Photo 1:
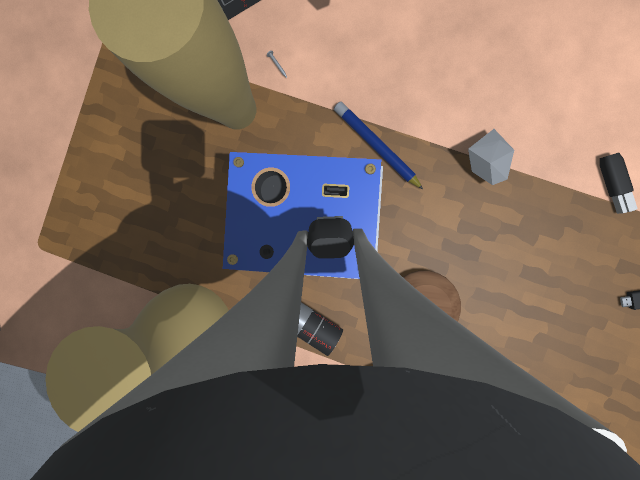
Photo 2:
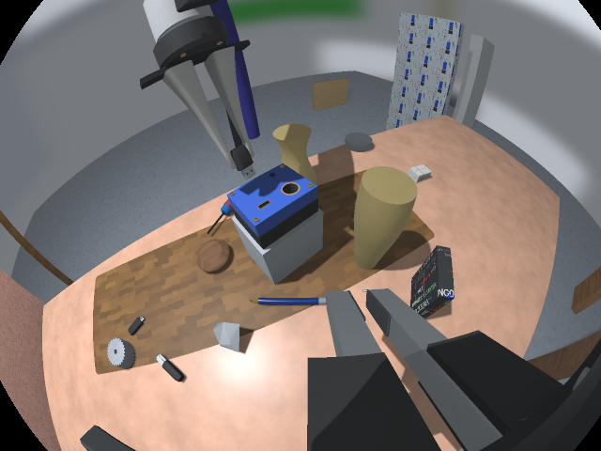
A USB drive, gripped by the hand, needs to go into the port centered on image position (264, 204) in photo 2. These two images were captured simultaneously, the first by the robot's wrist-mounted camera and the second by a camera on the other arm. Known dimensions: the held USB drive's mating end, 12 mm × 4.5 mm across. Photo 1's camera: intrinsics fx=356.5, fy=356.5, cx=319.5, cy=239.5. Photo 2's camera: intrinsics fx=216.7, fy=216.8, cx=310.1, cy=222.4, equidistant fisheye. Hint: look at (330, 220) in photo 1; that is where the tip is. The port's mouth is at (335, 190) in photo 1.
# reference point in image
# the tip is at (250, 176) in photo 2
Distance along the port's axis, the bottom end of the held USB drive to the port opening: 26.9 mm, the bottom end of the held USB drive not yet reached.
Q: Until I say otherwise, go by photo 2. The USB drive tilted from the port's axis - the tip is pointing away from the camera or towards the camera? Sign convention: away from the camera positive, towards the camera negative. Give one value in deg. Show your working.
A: If it were straight, the USB drive would be seen about 54° from end-on
It's seen about 72° from end-on
Its back end leans 72 - 54 = 18° away from the camera, so its tip points towards the camera
=> -18

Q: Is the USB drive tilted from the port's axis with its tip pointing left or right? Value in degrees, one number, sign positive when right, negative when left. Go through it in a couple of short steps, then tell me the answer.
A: Tip at (250, 176)
30 mm back along its center line: (238, 150)
If it were straight, that would be at (244, 151)
The difference has a component of 6.1 px left
At about 1.06 px/mm, that's 6.1 / 1.06 = 5.8 mm
Its back end leans asin(5.8 / 30) = 11° that way, so its tip points right
=> 11

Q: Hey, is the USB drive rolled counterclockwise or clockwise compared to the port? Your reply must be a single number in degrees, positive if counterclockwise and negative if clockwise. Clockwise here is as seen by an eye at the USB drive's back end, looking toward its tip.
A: 6

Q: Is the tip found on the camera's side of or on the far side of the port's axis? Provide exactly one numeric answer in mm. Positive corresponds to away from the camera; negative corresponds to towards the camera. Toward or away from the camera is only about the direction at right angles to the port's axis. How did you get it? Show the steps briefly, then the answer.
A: Tip at (250, 176), port at (264, 204)
Gap along the axis ≈ 26.9 mm
Pushed straight in, it lands at (256, 196)
Its miss has a component of 10.3 px away from the camera
Scale that way ≈ 0.63 px/mm
Offset = 10.3 / 0.63 = 16.3 mm
=> 16.3
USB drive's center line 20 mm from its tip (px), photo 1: (330, 235)
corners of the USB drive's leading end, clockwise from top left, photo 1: (316, 216), (342, 215), (343, 225), (317, 226)
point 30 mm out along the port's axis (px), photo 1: (333, 182)
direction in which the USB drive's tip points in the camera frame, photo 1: [0.02, -0.36, 0.93]
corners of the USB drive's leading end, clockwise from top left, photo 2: (245, 179), (254, 173), (256, 173), (247, 180)
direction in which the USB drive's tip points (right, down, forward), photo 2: [0.31, 0.75, 0.58]
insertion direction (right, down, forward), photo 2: [0.03, 0.64, 0.77]
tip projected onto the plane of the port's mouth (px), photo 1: (332, 223)
